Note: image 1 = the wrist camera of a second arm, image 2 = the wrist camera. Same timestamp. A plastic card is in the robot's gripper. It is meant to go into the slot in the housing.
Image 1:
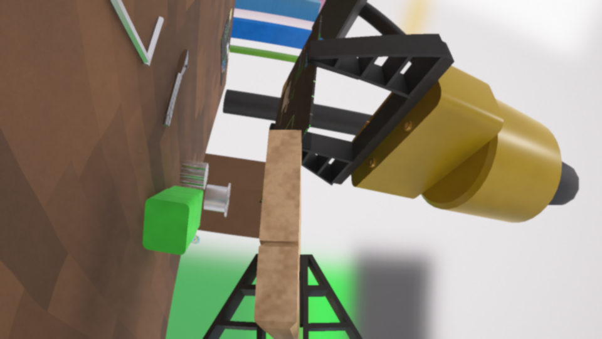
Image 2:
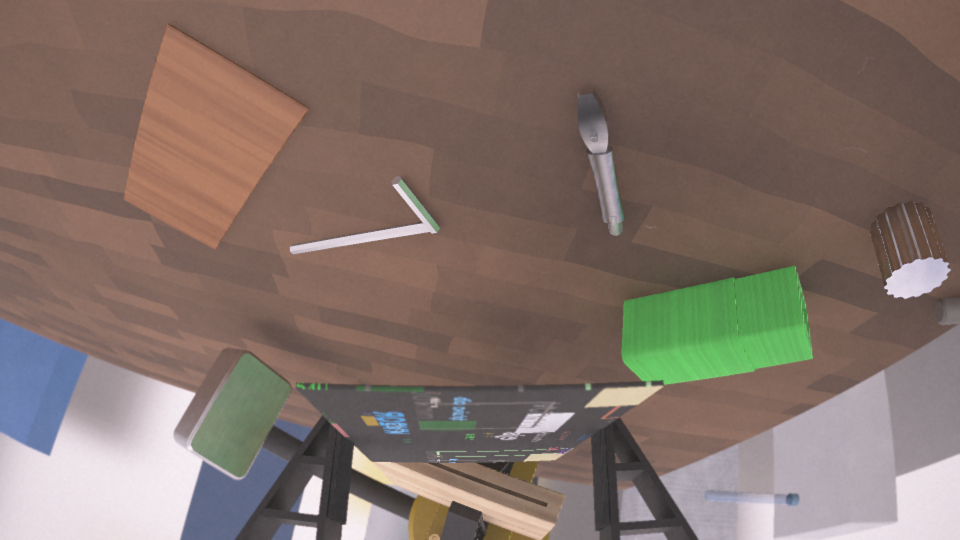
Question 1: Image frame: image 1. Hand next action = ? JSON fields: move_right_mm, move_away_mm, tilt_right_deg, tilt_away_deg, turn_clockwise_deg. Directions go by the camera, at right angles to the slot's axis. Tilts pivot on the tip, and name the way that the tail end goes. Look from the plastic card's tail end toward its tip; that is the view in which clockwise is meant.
{"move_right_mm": 3.0, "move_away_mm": 0.0, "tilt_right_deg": -4, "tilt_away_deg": -7, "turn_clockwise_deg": 23}

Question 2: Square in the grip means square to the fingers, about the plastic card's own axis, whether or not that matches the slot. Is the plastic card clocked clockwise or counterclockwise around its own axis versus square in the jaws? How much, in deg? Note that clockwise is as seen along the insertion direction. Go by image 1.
counterclockwise, 2 deg
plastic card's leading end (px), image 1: x=281, y=169
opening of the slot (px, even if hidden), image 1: x=288, y=181
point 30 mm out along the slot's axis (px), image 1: x=291, y=121
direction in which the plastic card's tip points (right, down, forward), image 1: [-0.09, 0.77, -0.63]
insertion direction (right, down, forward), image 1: [-0.02, 0.85, -0.53]
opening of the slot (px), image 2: x=461, y=474
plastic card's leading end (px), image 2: x=463, y=461
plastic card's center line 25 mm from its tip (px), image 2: x=466, y=449
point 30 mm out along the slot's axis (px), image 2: x=454, y=449
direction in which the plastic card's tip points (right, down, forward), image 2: [-0.06, 0.46, 0.89]
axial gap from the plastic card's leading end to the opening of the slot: 5.1 mm
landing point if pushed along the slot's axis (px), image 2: x=464, y=465
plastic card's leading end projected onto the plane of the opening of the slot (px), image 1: x=280, y=181
